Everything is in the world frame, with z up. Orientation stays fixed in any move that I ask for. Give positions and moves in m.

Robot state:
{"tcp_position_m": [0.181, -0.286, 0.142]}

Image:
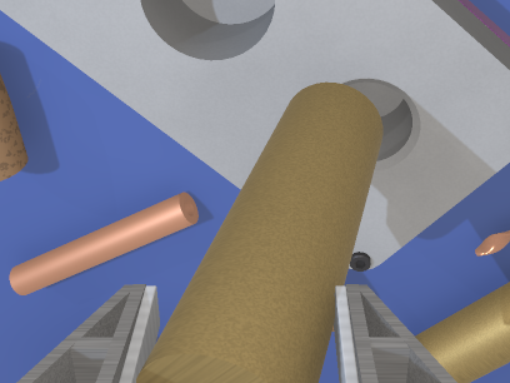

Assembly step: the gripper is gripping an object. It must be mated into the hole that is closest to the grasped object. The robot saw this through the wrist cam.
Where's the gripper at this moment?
[0.181, -0.286, 0.142]
